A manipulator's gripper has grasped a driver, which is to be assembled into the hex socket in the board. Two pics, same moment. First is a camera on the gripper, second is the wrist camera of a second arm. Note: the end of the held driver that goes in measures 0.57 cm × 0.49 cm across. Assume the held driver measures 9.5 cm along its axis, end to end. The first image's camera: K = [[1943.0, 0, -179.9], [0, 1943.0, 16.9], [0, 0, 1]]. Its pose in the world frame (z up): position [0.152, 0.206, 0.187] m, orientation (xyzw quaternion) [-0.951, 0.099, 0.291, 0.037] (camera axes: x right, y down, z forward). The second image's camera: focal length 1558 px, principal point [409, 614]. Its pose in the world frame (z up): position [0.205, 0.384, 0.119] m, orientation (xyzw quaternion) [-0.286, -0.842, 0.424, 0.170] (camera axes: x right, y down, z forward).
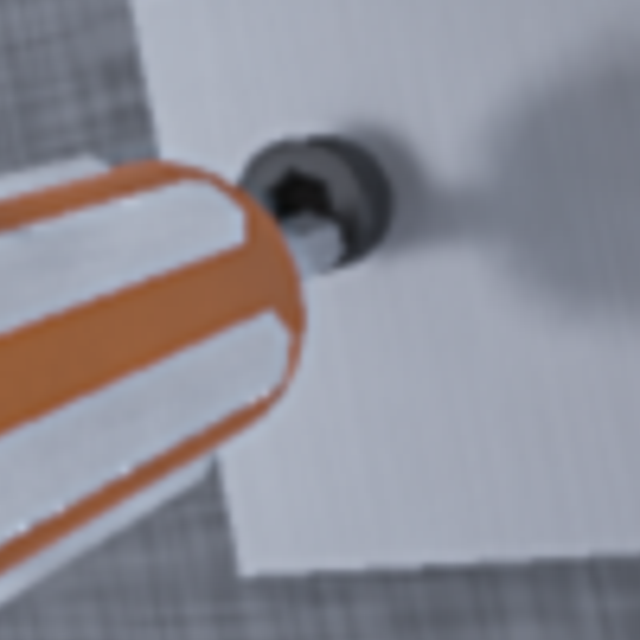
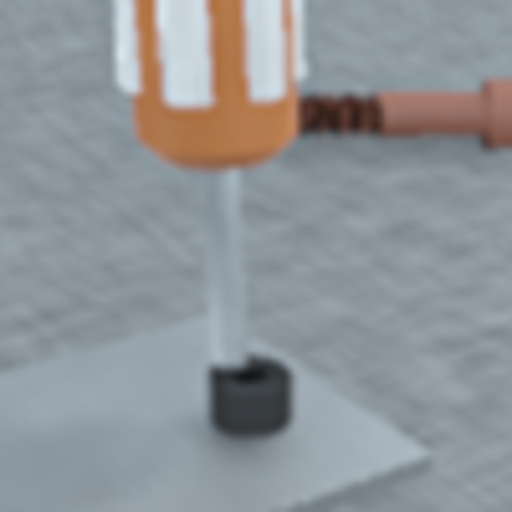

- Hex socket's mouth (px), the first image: [298, 207]
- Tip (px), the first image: [315, 242]
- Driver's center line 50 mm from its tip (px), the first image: [84, 337]
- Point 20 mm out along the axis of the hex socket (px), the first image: [215, 223]
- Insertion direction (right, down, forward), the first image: [0.56, 0.01, 0.83]
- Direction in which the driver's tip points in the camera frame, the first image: [0.55, -0.04, 0.84]
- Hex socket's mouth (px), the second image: [250, 372]
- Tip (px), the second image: [230, 362]
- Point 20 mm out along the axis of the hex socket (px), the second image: [248, 248]
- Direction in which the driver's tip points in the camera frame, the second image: [-0.01, 0.83, 0.55]
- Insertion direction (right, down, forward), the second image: [-0.04, 0.81, 0.58]
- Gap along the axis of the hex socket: 0.7 mm
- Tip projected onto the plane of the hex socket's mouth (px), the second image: [230, 366]
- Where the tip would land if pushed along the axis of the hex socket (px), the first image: [318, 242]

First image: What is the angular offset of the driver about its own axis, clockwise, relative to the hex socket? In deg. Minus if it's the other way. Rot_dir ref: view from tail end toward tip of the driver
-2

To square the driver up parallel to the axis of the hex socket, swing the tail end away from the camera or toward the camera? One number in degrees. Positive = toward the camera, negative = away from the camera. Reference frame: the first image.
0

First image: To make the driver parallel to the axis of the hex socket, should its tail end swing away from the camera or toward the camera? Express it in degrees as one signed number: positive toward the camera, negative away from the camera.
0

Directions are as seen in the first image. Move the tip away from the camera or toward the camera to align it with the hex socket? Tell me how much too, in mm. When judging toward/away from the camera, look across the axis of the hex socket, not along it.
Away, 1.1 mm

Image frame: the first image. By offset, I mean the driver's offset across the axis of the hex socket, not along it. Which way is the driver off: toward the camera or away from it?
Toward the camera, 1.1 mm.
